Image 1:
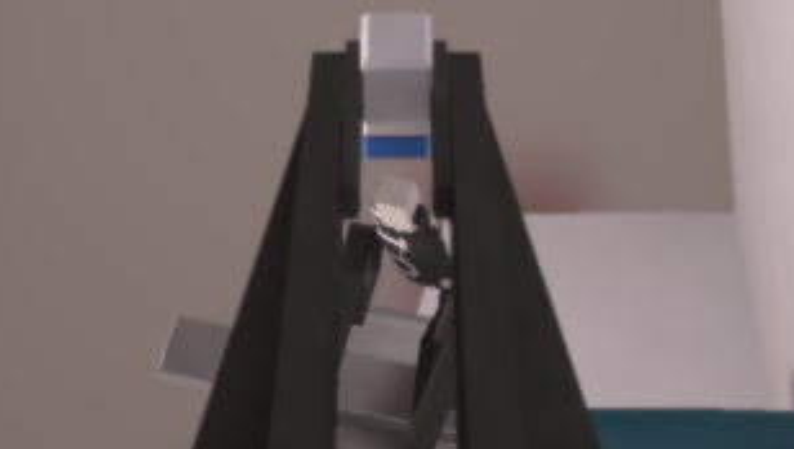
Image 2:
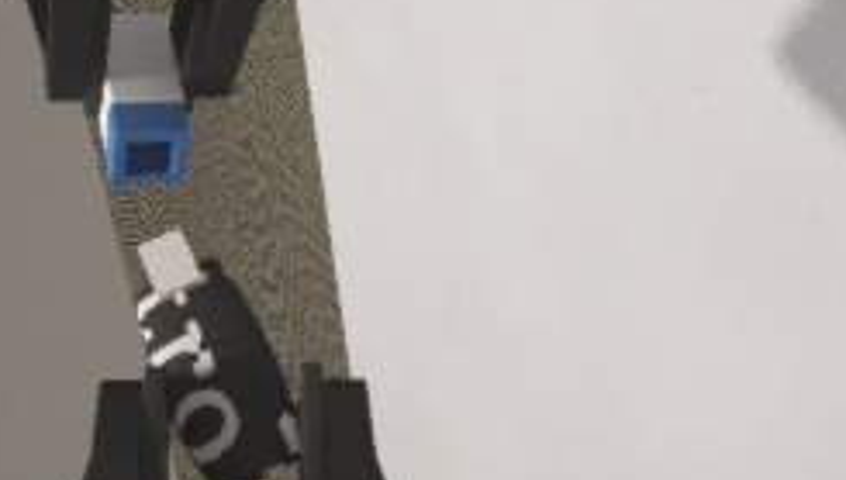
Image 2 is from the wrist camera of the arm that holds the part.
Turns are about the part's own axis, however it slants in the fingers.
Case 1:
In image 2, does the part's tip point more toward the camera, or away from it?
Away
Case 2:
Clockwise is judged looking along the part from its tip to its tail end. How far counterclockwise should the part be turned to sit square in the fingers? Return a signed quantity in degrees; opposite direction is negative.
+12.5
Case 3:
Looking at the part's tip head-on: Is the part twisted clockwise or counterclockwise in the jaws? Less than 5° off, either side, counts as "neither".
Clockwise
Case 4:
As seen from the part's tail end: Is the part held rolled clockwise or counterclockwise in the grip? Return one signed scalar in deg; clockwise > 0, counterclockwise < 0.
-12.5
